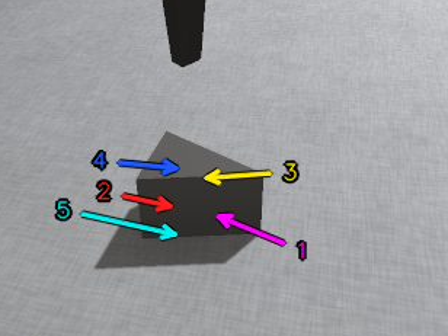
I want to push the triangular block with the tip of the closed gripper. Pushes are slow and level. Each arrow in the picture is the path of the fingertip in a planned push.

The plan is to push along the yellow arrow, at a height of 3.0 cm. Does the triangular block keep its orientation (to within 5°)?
No.
